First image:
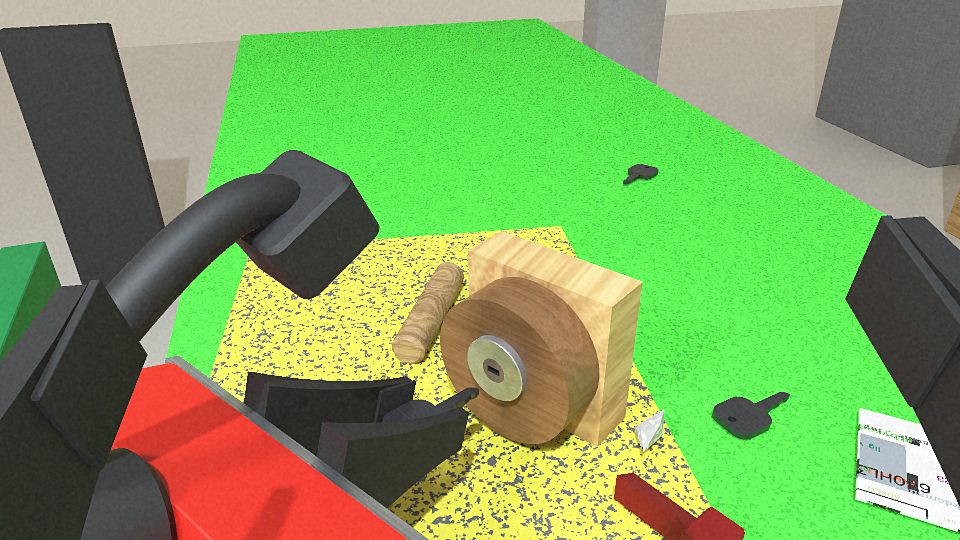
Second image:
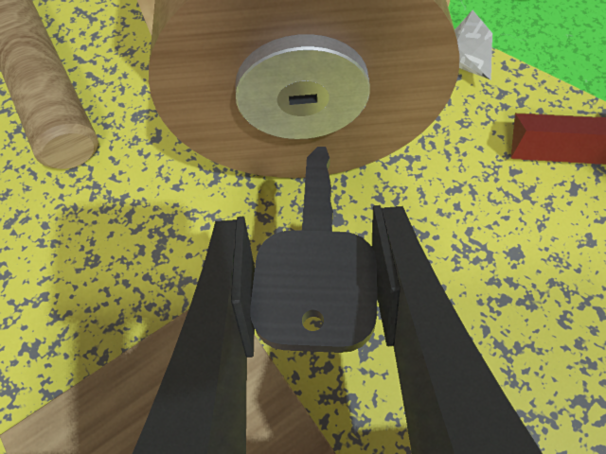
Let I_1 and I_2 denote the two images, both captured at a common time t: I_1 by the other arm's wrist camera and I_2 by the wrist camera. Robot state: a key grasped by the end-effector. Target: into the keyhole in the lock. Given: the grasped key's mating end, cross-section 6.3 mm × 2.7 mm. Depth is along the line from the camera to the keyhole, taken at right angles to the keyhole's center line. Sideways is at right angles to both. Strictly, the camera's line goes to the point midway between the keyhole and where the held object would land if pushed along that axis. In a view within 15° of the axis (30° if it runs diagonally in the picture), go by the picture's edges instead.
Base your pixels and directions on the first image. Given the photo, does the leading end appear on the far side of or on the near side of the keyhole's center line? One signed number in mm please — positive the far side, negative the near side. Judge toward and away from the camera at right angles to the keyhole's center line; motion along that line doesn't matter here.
-2
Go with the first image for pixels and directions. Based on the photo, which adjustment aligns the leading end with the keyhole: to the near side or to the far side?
Far side
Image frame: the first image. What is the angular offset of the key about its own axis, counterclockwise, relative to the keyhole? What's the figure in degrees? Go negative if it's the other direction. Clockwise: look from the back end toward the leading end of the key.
0
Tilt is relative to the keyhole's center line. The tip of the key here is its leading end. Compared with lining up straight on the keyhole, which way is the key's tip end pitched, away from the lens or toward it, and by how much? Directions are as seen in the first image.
Toward the lens, 2°
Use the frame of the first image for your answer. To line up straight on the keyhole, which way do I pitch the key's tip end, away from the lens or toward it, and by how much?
Away from the lens, 2°
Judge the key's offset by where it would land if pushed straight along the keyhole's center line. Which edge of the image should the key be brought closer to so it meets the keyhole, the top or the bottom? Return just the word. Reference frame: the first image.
top
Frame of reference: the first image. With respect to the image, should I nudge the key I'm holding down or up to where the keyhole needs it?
up
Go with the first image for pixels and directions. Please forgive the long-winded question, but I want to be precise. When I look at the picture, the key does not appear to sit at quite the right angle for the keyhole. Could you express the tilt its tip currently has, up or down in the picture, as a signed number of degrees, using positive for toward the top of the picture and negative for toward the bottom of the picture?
-8°
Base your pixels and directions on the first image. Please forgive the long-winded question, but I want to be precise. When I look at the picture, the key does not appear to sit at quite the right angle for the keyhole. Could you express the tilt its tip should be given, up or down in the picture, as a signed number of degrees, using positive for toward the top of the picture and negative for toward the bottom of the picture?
+8°
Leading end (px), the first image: [477, 390]
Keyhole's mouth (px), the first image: [493, 370]
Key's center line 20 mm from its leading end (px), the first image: [442, 410]
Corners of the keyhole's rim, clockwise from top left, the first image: [487, 364], [499, 370], [499, 376], [487, 370]
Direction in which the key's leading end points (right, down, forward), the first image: [0.73, -0.30, 0.62]
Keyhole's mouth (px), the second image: [303, 99]
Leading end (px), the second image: [321, 150]
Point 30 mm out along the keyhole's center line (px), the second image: [312, 211]
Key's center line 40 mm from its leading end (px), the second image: [313, 323]
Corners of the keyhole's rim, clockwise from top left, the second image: [288, 96], [317, 93], [317, 102], [289, 104]
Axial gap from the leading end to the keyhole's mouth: 15 mm
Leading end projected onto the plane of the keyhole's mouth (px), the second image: [316, 98]
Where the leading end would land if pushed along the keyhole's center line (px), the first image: [499, 373]
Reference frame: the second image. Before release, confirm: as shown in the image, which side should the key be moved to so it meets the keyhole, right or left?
Left
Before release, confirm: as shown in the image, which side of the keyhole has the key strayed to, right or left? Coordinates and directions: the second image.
Right
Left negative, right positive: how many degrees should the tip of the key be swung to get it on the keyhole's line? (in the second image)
-7°
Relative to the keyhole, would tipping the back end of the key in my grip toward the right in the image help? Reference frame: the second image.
Yes
